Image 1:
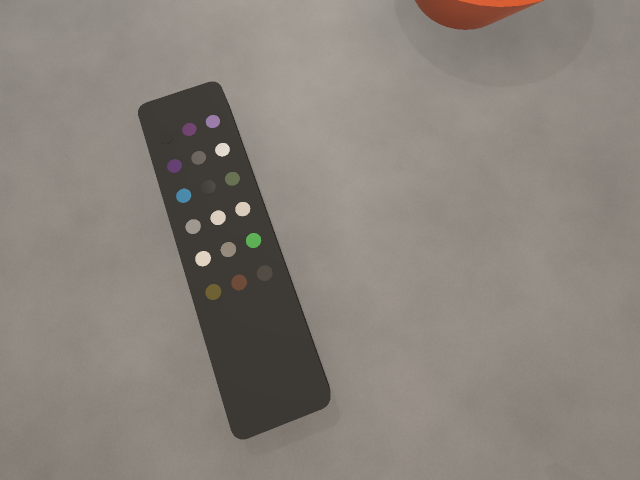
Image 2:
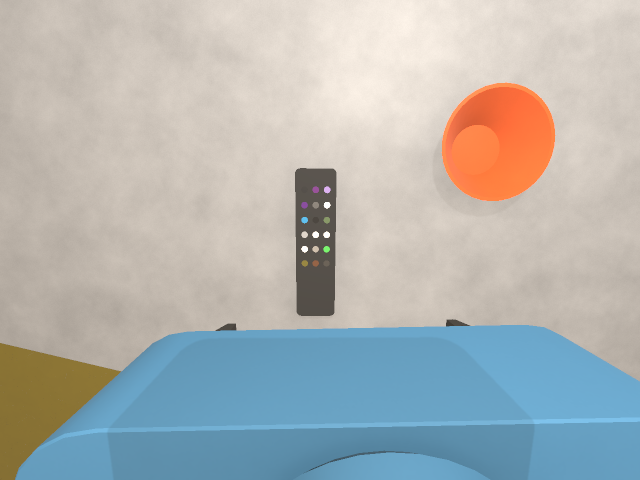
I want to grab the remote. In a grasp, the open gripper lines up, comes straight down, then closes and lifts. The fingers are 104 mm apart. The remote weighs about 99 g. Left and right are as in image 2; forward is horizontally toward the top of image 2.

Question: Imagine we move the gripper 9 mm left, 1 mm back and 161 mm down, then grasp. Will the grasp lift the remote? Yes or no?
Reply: No

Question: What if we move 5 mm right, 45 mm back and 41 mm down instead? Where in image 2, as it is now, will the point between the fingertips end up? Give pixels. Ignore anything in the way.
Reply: (343, 359)

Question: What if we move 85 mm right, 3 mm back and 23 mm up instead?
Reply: (548, 358)
